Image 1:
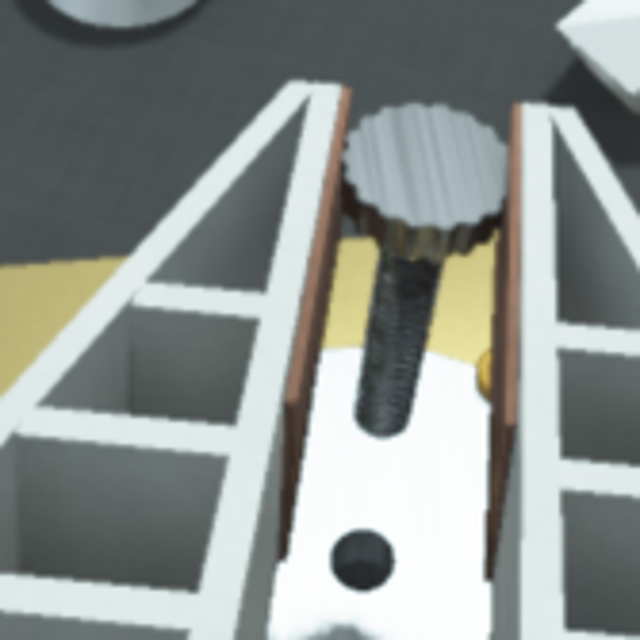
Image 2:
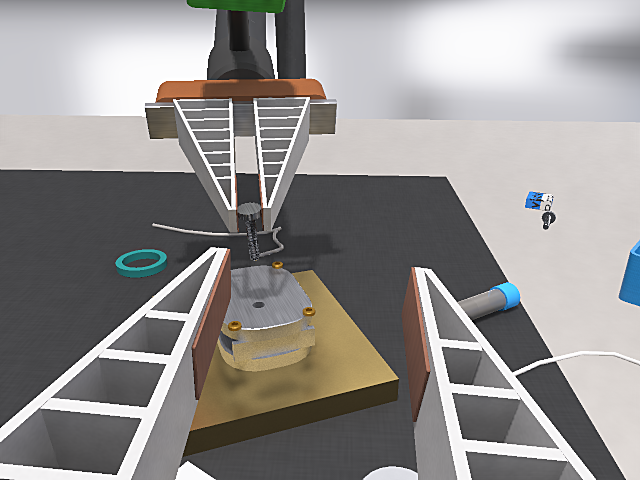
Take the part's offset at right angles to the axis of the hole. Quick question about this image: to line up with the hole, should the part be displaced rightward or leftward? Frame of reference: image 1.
It should be displaced leftward.

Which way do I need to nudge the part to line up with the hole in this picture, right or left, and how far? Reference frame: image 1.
Left, 1 mm

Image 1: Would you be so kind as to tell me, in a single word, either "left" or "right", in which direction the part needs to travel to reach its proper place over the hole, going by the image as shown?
left

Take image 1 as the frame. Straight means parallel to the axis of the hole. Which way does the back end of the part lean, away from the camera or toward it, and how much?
Away from the camera, 8 degrees.

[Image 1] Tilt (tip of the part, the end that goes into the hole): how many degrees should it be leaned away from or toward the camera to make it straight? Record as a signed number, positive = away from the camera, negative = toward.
8°

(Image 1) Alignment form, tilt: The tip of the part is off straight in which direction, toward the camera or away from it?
The tip is off straight by 8° toward the camera.

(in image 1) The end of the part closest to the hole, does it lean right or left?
It leans left.
